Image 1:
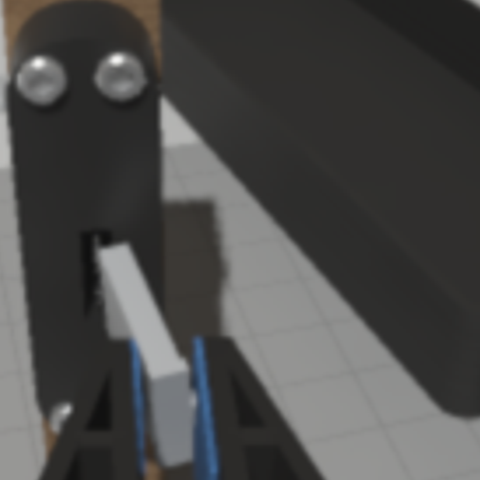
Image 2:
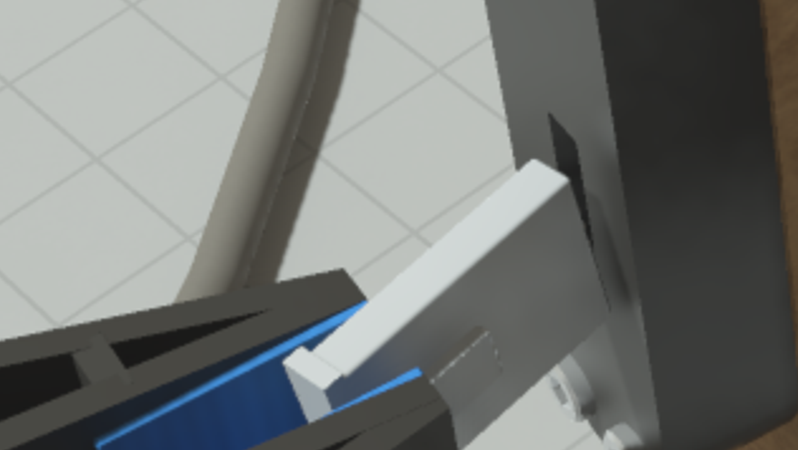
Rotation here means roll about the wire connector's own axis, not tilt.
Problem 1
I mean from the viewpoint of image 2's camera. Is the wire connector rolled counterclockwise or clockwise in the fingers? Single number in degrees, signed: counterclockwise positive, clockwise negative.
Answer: 6
